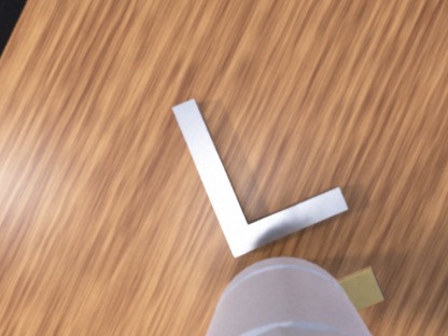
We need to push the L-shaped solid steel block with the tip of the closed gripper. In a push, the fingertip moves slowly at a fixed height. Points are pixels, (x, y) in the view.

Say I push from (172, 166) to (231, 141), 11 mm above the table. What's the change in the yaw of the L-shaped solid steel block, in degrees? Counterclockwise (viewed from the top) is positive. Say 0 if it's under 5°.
-28
